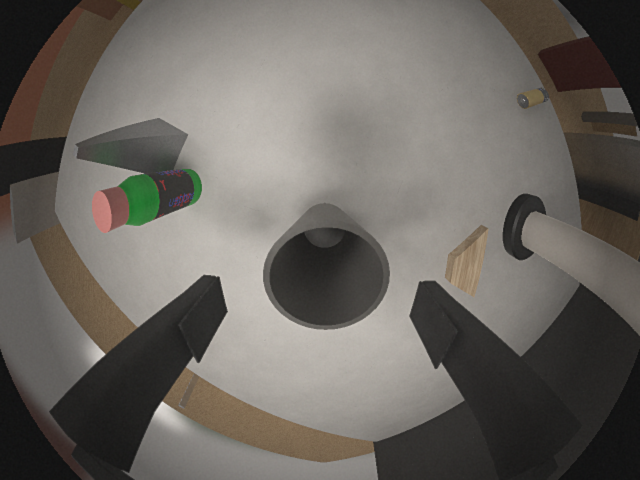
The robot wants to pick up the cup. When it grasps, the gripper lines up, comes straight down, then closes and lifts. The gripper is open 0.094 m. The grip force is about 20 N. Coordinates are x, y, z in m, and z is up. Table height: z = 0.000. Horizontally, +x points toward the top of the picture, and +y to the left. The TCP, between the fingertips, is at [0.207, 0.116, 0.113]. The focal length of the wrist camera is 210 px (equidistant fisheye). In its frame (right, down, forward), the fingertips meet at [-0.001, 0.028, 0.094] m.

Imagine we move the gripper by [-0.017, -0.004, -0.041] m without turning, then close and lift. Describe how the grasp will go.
It's held firmly, and lifts cleanly.

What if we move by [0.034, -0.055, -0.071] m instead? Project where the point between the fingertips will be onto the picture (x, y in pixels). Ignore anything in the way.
[393, 202]

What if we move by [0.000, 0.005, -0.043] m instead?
[311, 261]

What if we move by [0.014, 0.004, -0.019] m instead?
[310, 257]

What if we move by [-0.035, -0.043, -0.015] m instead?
[386, 329]
